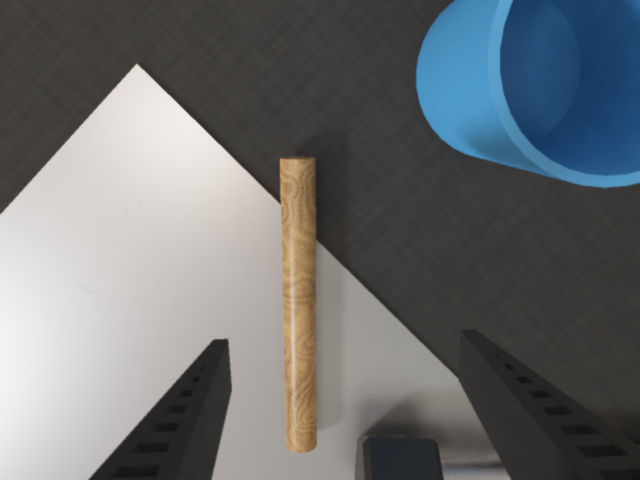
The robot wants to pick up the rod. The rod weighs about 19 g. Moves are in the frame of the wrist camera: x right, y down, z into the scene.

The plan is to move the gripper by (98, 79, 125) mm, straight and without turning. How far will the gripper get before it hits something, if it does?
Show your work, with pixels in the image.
Path of the gripper's tip: (345, 359) to (519, 456)
Height above the table: 113 mm to 14 mm
After 145 mm, a finger hits the dumbbell at (422, 463).
Answer: About 145 mm

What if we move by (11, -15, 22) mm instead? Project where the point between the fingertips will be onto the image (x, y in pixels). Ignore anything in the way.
(376, 300)

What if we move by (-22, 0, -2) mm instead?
(270, 361)
